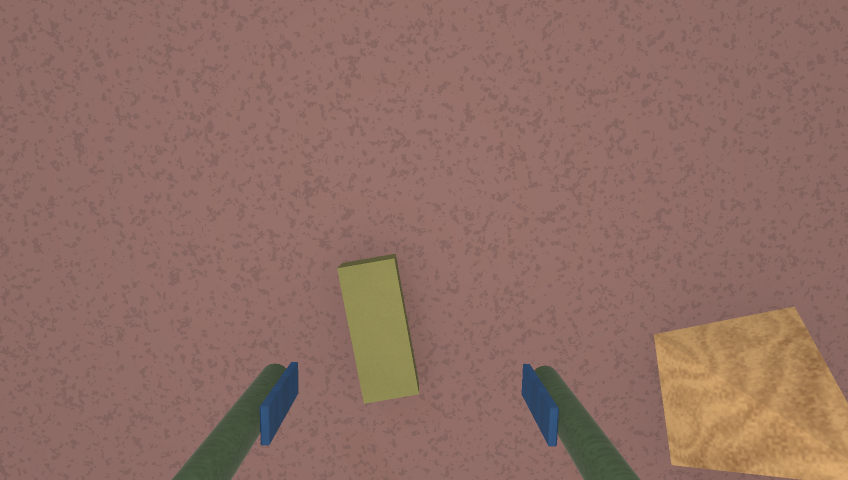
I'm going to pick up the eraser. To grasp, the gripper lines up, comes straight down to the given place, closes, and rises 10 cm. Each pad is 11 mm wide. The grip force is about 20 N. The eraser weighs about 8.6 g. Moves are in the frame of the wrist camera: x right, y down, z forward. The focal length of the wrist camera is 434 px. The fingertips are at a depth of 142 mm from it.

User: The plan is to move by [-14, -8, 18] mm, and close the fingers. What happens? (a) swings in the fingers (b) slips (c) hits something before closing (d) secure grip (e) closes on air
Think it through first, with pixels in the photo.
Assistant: Open fingertips: [274, 340] and [472, 342]
Their height above the table: 3 mm
Way in: clear.
The fingers overlap it by 7 mm from their tips.
Width at the pads: 20 mm
Once gripped, the pads press on it about 5° from head-on.
Weight: about 8.6 g
Center of mass: [380, 327], 6 mm horizontally from the middle of where it's gripped
The pads can hold that.
Answer: d
